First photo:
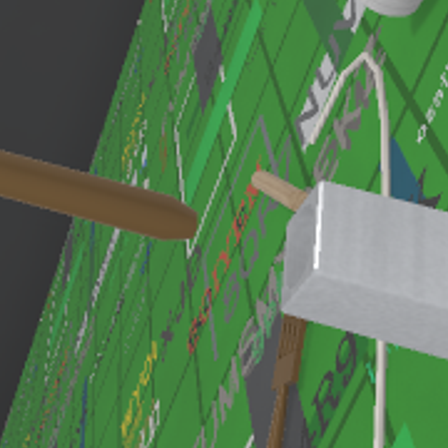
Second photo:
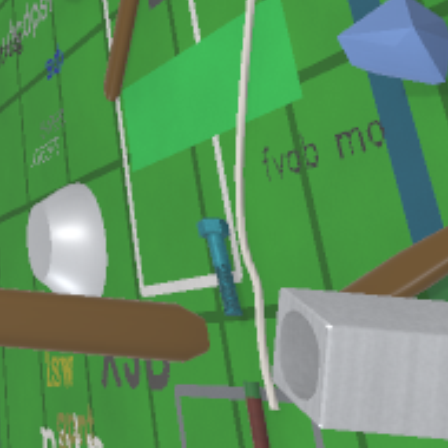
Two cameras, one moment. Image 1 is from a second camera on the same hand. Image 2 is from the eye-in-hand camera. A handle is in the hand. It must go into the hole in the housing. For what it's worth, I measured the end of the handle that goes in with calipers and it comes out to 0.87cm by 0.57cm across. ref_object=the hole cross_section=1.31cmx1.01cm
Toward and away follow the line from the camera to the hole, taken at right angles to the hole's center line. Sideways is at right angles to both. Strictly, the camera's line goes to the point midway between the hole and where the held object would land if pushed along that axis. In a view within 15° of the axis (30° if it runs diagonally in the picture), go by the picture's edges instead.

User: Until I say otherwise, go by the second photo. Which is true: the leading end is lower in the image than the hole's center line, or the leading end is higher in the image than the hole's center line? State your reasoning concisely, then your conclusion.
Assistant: Leading end at (203, 334), hole at (298, 354)
Gap along the axis ≈ 14.1 mm
Pushed straight in, it lands at (288, 342)
Its miss has a component of 11.9 px up in the image
Scale that way ≈ 7.03 px/mm
Offset = 11.9 / 7.03 = 1.7 mm
Final answer: Higher
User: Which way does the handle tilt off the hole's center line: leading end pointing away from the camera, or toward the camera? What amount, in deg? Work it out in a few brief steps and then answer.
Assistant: If it were straight, the handle would be seen about 63° from end-on
It's seen about 63° from end-on
Its back end leans 63 - 63 = 0°
Final answer: 0°
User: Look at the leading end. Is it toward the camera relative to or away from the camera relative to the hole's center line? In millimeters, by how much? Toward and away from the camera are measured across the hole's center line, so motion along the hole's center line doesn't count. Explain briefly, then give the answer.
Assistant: The second photo: leading end at (203, 334), hole at (298, 354)
The first photo: leading end at (194, 225), hole at (299, 246)
Let g be the gap along the axis, d the offset away from the second photo's camera, and s the offset downward in the second photo
s ≈ -1.7 mm
In the second photo it looks 13.3 mm out along the axis: 0.86 g + 0.51 d = 13.3
In the first photo it looks 1.1 mm across the axis (down is positive): 0.87 d + 0.49 s = 1.1
Solving: g = 14.1 mm, d = 2.2 mm
Final answer: Away, 2.2 mm
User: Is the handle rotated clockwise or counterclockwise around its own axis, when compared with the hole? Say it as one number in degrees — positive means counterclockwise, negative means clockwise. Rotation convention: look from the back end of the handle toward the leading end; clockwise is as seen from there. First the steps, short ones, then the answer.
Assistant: Across its leading end, its midline runs from (200, 316) to (205, 352)
Matched to the hole, that would run from (204, 318) to (201, 350)
So it's rolled about 29° counterclockwise
Final answer: 29
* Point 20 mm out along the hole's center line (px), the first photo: (159, 208)
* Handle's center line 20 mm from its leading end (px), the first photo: (61, 189)
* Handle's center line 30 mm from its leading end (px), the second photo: (21, 318)
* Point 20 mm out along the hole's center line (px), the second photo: (175, 343)
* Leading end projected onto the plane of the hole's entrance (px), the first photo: (292, 251)
